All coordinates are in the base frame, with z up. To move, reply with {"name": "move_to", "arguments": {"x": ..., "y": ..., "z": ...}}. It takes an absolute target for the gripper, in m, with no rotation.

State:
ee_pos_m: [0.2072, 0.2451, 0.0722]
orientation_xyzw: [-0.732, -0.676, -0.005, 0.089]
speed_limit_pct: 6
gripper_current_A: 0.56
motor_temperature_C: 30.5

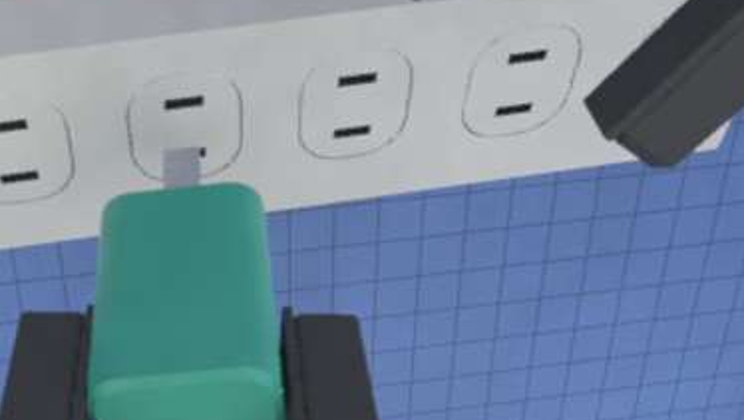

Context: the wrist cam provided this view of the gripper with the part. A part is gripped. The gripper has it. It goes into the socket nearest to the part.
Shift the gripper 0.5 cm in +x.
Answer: {"name": "move_to", "arguments": {"x": 0.2122, "y": 0.2451, "z": 0.0722}}
